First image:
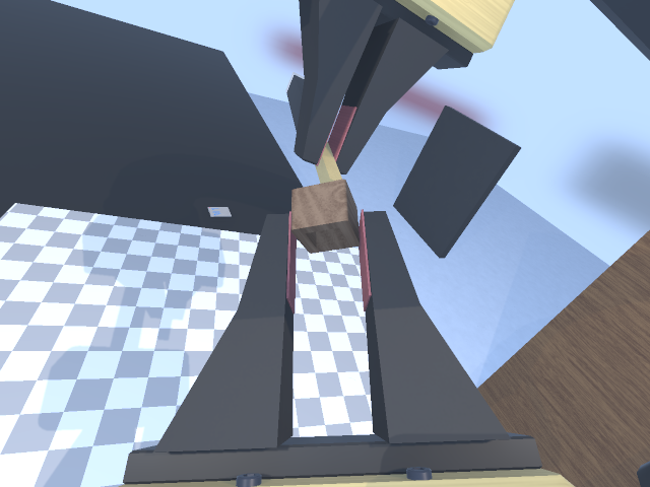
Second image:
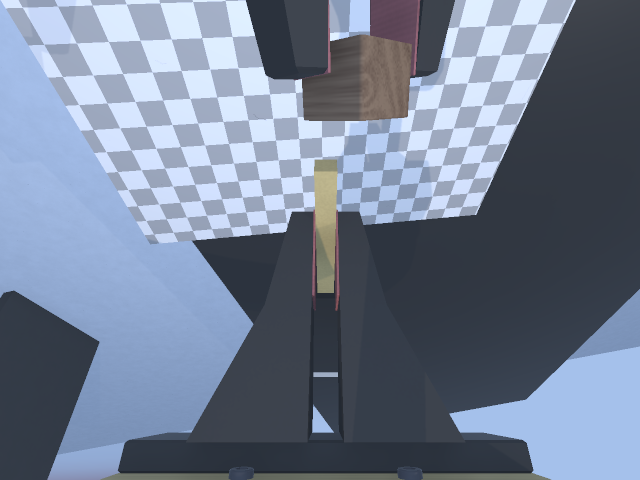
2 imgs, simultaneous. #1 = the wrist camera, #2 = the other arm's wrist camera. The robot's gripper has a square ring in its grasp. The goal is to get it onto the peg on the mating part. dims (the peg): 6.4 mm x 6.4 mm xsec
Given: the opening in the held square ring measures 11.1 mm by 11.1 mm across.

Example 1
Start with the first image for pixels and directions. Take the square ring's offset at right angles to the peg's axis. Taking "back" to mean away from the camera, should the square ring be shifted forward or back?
back

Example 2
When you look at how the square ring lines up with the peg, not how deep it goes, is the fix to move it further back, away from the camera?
Yes

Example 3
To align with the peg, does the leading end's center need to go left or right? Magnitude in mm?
right, 3.9 mm

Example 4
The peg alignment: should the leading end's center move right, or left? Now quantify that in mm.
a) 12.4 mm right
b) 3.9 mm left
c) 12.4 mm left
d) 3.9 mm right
d

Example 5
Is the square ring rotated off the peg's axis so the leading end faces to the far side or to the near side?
near side

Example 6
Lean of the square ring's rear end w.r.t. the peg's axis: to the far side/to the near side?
far side

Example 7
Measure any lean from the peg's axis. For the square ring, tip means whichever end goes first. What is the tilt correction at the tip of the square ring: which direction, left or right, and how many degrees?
Left, 12.9°

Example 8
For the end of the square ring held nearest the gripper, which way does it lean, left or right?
left

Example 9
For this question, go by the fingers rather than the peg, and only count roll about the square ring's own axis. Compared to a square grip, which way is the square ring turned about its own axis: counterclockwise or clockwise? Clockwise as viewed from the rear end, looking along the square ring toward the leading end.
counterclockwise
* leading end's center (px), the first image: (325, 198)
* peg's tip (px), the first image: (333, 187)
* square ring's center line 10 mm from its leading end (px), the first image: (326, 223)
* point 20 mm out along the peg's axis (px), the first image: (344, 219)
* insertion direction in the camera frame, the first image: [-0.18, -0.66, 0.73]
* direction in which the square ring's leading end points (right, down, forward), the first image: [-0.03, -0.88, 0.47]
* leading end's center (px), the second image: (355, 119)
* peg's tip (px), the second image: (325, 165)
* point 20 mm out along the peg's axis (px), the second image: (325, 90)
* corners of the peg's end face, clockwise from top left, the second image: (314, 159), (336, 159), (337, 171), (314, 171)
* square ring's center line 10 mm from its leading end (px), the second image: (355, 73)
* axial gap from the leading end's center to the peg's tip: 14.2 mm
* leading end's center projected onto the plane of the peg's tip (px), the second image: (352, 169)
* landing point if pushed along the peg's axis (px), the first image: (319, 177)
